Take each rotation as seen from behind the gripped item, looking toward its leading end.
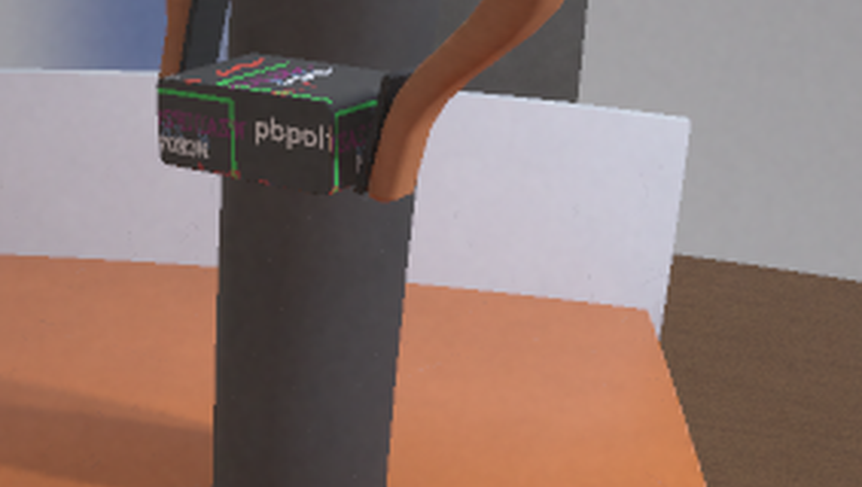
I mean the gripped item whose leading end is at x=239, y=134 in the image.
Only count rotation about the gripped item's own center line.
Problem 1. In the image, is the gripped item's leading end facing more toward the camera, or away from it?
Toward
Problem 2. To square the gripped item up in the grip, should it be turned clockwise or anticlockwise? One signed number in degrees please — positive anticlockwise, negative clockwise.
15
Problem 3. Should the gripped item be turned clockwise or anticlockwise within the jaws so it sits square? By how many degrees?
Anticlockwise, 15 deg
